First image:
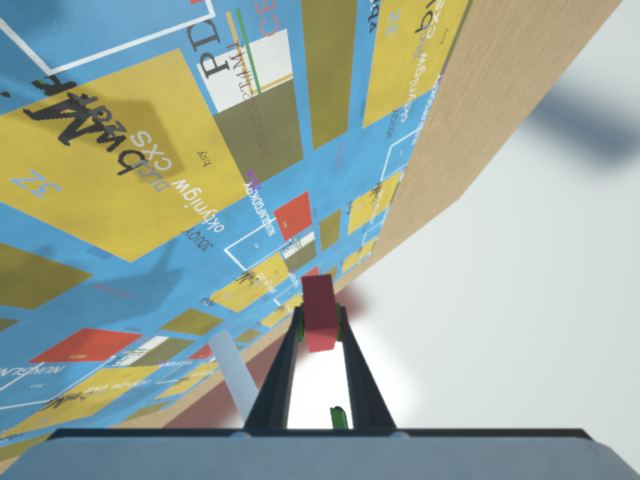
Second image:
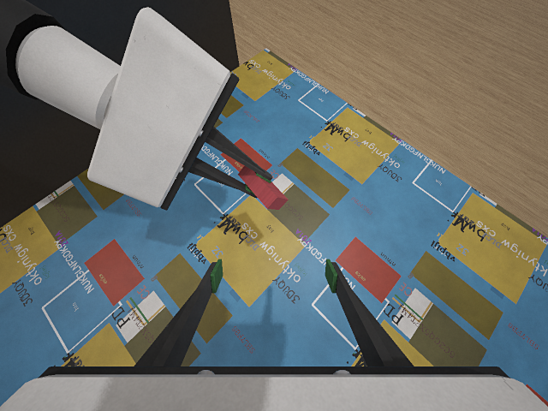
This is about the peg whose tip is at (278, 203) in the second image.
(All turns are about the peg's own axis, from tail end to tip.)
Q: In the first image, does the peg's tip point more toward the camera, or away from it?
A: away
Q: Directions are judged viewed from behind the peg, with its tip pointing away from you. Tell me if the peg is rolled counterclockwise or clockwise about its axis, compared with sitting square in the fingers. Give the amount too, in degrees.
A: counterclockwise, 6 degrees
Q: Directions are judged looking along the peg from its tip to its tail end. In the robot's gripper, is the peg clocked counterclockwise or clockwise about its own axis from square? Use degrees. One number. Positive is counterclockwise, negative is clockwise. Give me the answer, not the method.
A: -6
